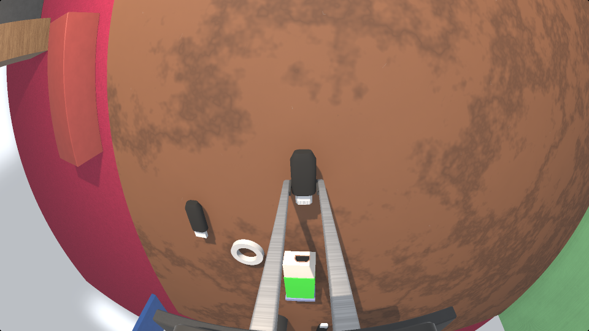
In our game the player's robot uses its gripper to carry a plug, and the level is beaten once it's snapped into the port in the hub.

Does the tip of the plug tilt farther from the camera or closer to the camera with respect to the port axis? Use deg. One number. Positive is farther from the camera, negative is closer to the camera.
2
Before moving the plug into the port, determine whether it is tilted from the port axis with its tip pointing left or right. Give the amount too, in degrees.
0°
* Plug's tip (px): (304, 202)
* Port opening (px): (302, 258)
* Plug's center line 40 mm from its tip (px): (303, 158)
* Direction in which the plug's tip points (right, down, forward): [0.04, 0.88, 0.46]
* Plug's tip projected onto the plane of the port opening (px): (304, 257)
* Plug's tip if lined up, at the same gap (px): (301, 203)
